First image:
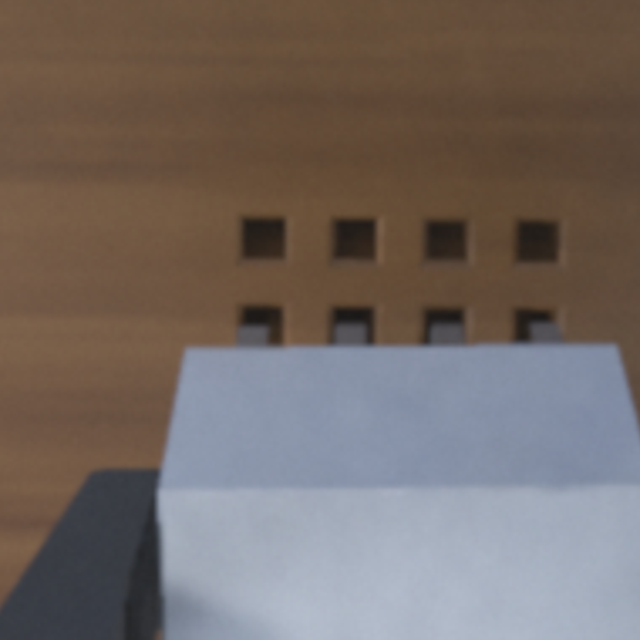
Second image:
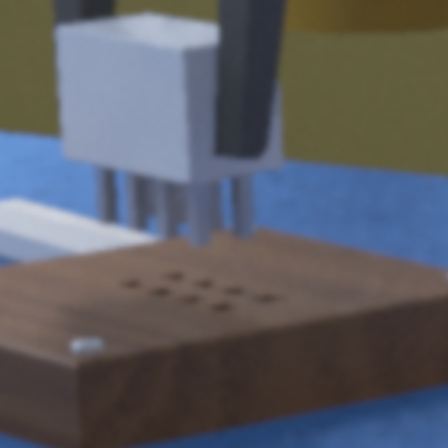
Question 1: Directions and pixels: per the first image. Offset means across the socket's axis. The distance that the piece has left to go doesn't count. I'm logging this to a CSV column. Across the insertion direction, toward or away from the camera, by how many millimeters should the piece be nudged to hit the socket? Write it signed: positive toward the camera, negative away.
4
